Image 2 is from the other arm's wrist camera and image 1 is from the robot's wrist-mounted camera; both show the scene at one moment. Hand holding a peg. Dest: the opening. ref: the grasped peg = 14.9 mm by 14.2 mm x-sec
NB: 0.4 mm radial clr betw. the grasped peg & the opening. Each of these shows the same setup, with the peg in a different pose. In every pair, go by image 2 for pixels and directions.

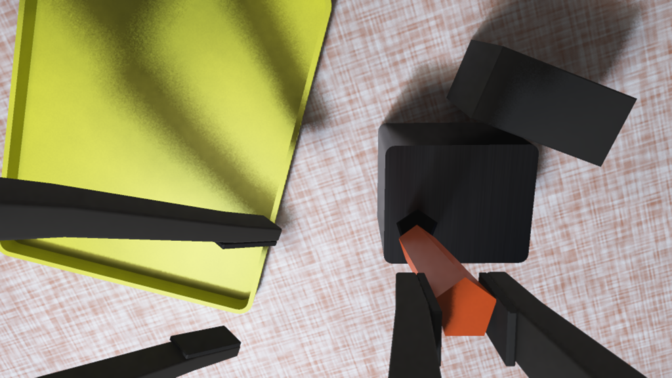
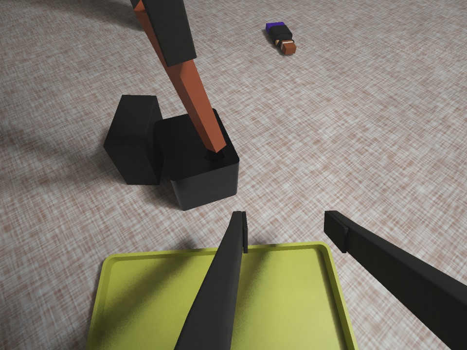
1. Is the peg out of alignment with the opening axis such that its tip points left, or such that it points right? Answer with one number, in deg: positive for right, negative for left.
+13
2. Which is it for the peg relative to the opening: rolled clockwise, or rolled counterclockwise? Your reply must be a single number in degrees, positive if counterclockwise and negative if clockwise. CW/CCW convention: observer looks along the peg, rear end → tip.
0
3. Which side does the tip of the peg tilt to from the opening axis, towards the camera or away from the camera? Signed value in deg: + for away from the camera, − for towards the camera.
+5
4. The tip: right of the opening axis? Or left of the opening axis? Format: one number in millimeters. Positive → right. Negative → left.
+1.6
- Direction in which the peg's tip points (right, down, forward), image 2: [0.19, 0.46, 0.87]

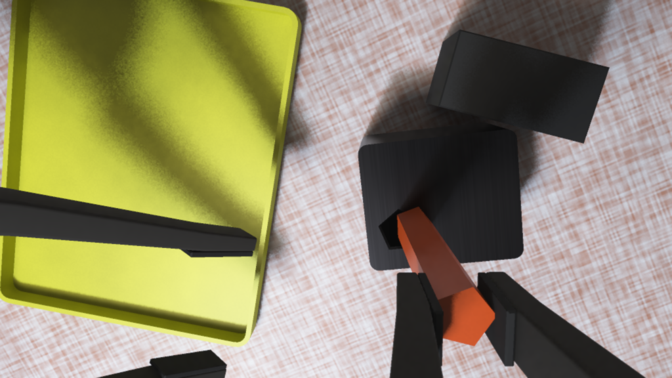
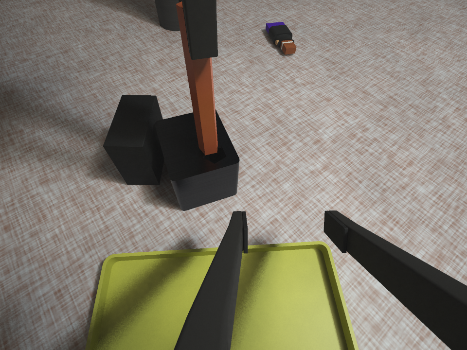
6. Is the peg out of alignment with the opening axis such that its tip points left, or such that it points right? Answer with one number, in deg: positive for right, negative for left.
+1
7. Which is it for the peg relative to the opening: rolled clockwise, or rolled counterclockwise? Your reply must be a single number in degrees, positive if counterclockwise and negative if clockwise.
-21
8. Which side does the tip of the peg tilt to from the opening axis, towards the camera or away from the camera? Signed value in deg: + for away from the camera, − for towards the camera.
-3
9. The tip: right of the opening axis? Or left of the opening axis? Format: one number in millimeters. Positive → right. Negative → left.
-3.8
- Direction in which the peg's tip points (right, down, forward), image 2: [0.00, 0.59, 0.81]

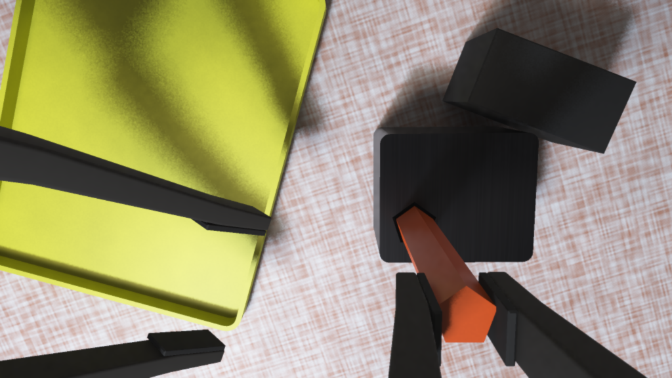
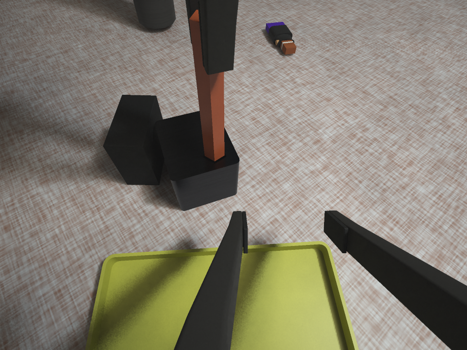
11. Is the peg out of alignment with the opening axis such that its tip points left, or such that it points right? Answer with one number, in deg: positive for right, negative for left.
0
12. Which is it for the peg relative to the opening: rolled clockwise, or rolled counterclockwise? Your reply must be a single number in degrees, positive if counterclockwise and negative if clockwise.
0
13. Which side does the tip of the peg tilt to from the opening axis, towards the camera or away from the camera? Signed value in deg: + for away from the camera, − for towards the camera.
0
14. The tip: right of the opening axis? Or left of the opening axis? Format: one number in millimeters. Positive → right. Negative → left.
0.0
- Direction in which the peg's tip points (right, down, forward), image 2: [-0.03, 0.55, 0.84]

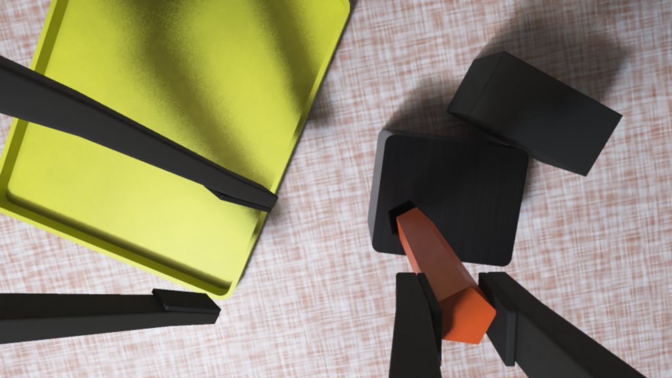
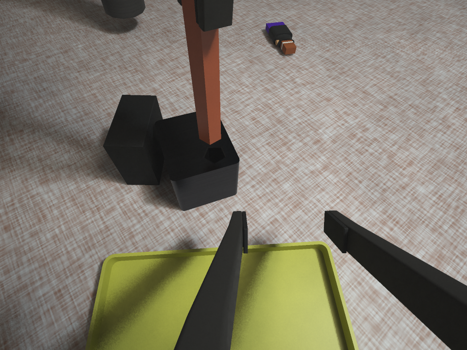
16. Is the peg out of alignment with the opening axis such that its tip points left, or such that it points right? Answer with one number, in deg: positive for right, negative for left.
0
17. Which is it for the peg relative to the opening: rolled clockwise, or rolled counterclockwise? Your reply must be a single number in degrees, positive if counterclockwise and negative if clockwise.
-1
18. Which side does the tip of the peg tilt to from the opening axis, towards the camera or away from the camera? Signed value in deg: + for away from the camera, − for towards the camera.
0
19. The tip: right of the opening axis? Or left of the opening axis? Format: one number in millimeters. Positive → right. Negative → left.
-2.2
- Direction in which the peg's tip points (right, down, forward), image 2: [-0.03, 0.55, 0.84]

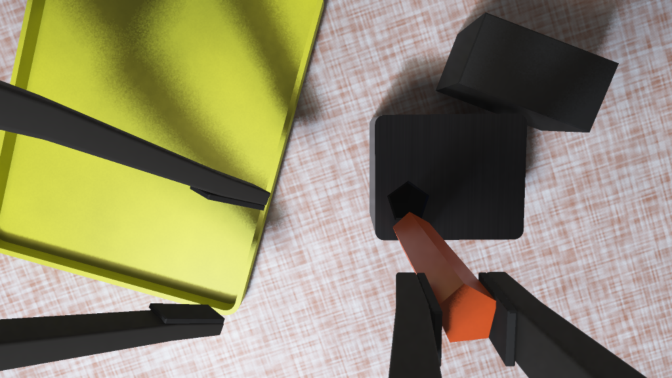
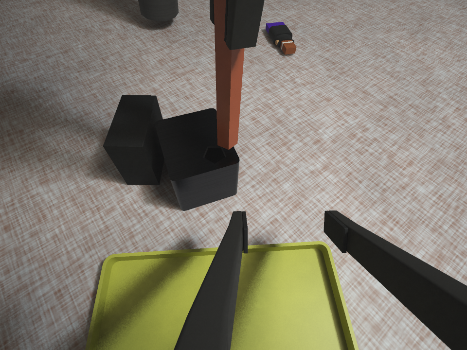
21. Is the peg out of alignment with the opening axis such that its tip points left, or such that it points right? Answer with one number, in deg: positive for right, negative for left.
-1
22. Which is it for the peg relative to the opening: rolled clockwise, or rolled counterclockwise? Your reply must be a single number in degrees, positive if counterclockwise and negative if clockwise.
+6
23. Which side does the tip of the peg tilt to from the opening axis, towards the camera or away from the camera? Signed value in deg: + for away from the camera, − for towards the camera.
-1
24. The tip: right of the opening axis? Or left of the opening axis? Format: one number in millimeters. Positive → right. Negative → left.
+9.6
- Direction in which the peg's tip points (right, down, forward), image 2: [-0.04, 0.56, 0.82]

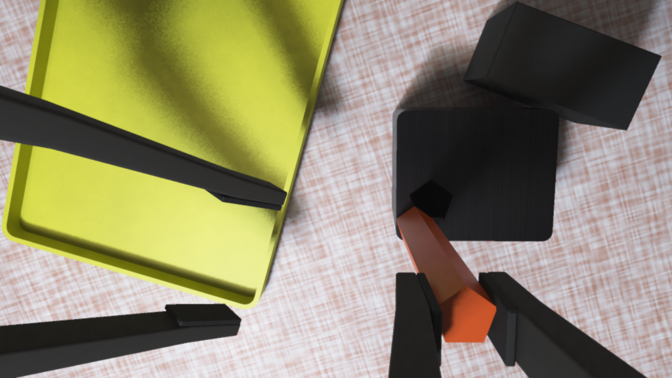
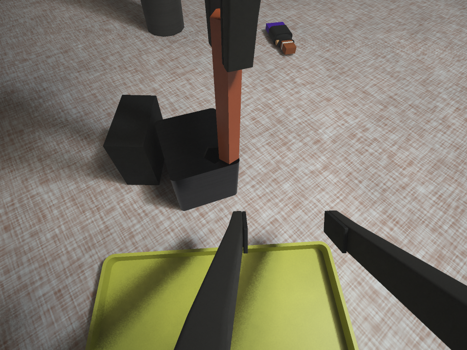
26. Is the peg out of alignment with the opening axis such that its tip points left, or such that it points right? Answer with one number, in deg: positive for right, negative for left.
+1
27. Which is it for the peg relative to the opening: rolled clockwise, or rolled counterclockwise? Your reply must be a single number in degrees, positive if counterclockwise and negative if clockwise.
0
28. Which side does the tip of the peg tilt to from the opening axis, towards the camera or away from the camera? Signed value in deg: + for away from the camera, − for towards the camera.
-3
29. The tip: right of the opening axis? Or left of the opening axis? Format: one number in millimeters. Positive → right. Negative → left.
+10.8
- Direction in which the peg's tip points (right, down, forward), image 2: [0.00, 0.59, 0.81]
